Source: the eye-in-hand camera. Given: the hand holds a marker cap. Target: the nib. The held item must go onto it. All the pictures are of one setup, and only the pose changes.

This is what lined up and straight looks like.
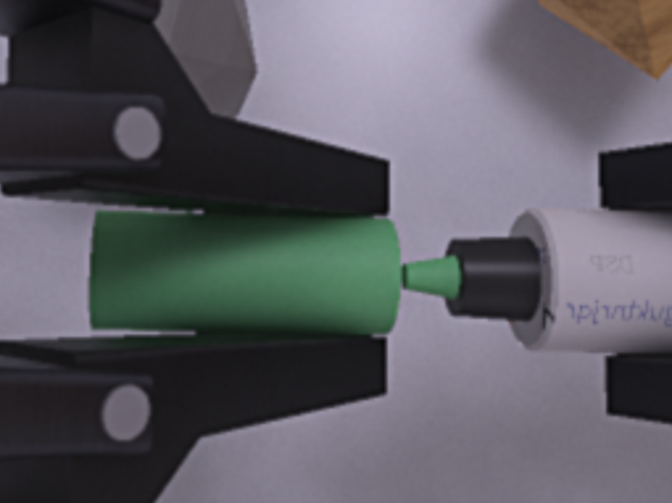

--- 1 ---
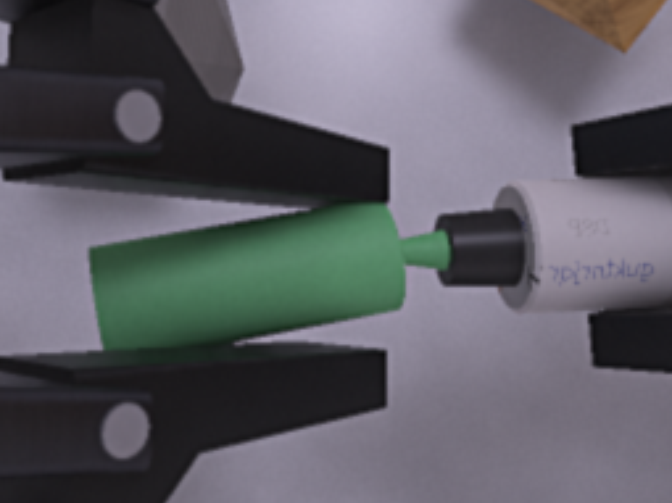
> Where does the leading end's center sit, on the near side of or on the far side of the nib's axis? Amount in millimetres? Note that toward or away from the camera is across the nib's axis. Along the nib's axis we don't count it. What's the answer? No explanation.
Near side, 7 mm
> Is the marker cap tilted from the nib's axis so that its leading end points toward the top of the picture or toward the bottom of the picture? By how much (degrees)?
Up, 8°
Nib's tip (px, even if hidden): (397, 252)

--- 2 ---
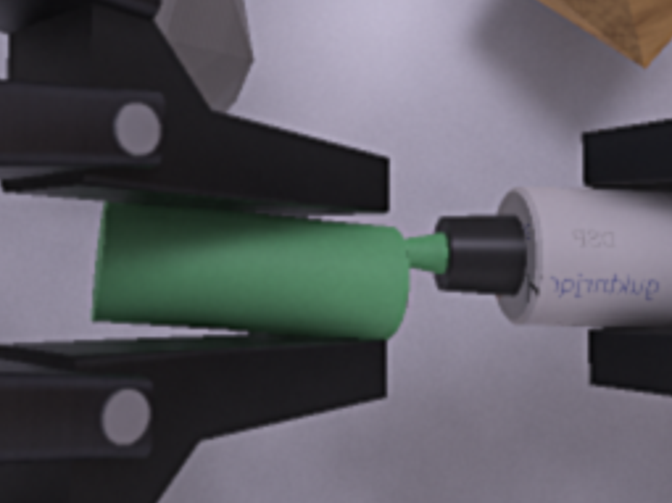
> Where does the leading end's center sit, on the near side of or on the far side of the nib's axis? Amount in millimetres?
Near side, 3 mm
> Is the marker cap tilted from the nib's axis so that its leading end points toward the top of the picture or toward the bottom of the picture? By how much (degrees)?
Down, 4°
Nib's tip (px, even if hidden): (394, 252)

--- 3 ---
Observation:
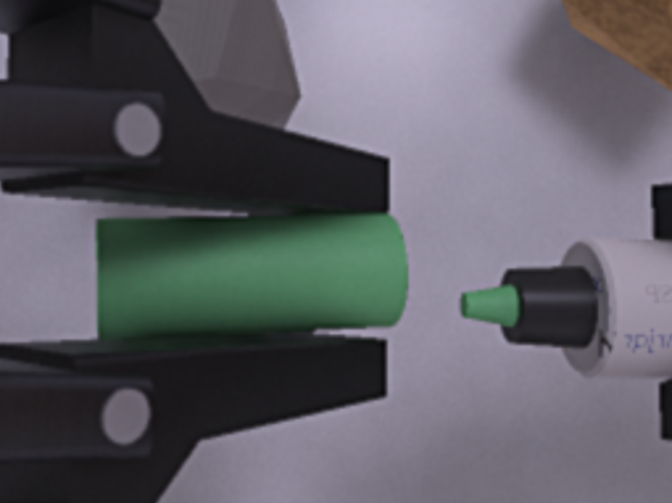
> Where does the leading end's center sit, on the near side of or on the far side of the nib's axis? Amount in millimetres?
Near side, 3 mm
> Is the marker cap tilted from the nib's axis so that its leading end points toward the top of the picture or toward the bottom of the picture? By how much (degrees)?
Up, 3°
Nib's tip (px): (463, 305)
